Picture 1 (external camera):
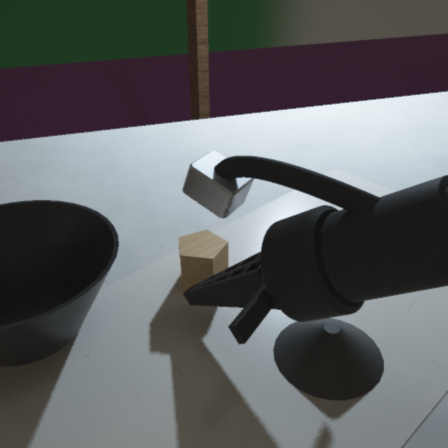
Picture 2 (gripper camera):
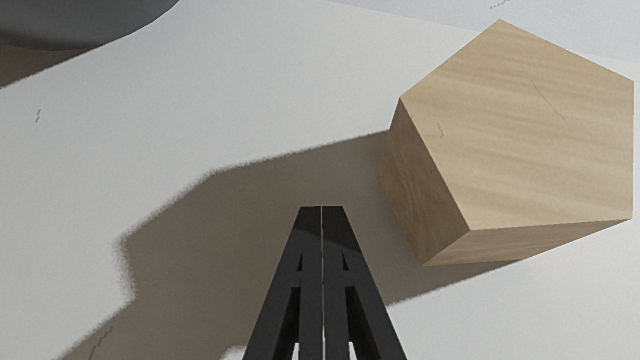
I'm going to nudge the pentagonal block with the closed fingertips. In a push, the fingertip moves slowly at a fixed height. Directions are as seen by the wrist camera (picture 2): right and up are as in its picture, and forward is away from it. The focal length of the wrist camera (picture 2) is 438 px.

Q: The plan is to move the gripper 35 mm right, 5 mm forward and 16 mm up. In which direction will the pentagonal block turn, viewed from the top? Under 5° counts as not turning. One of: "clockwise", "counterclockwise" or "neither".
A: clockwise

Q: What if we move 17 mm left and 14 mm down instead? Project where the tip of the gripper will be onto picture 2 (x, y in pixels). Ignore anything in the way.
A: (246, 290)

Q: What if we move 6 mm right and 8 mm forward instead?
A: (345, 222)

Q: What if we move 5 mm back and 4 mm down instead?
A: (321, 248)
